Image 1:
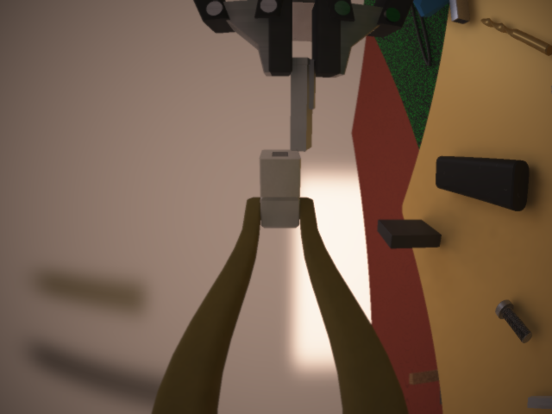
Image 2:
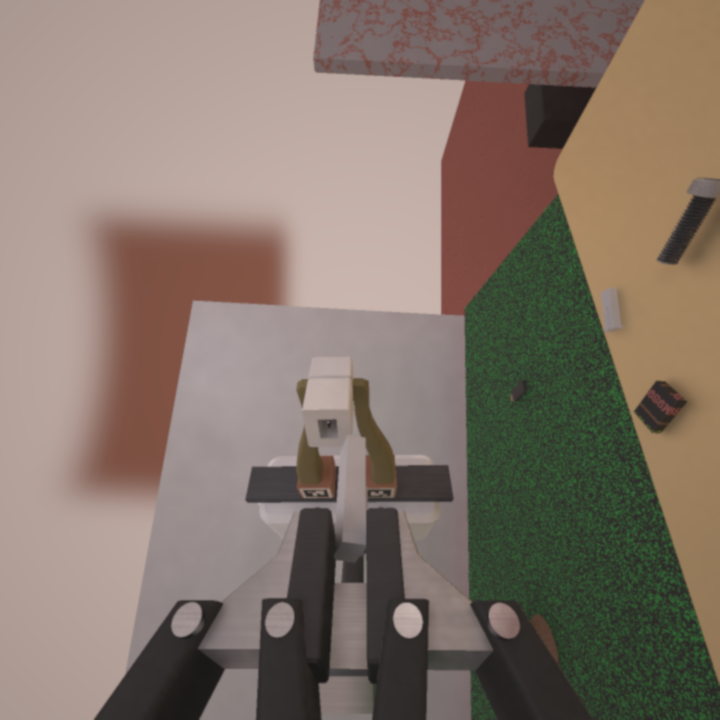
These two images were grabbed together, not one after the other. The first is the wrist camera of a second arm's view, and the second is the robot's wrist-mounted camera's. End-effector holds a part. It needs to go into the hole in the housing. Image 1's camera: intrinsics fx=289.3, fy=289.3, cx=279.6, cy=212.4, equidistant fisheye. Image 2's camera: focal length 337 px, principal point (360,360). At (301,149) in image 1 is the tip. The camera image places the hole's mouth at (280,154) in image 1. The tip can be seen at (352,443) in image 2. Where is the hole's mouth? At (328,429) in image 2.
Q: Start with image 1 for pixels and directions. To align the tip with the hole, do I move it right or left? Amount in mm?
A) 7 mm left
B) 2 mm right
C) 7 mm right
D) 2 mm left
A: A

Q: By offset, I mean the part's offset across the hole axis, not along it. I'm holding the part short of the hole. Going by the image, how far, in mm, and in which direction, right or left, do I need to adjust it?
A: 7 mm, left

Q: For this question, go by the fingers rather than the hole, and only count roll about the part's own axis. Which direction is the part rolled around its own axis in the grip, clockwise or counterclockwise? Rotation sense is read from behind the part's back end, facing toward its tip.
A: clockwise

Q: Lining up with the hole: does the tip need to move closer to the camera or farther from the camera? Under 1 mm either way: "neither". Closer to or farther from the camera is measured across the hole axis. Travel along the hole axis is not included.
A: farther

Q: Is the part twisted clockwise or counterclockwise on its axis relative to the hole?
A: clockwise

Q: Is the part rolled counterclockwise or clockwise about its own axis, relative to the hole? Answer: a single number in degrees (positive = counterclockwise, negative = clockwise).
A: -19

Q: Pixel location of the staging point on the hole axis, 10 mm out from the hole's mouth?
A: (280,124)

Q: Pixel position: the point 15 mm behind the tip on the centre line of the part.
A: (301,102)

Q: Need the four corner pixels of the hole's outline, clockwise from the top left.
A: (272,151), (287,151), (288,156), (271,156)

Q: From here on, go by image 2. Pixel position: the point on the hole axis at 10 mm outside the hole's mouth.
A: (325,459)

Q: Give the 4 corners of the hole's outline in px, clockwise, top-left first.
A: (317,419), (336,419), (338,438), (320,438)

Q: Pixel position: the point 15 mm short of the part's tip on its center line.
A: (350,493)

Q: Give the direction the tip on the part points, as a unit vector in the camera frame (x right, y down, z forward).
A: [0.01, -0.62, 0.78]

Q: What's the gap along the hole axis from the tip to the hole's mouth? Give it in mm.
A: 2 mm

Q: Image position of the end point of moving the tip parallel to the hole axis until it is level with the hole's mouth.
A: (352,437)

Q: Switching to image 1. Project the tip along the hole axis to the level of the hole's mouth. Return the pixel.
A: (301,156)

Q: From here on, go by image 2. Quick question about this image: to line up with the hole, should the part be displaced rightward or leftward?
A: It should be displaced leftward.

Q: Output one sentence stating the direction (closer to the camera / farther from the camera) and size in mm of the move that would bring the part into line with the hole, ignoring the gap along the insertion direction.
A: Move it 3 mm closer to the camera.

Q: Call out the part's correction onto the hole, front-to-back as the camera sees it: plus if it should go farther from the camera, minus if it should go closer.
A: -3 mm
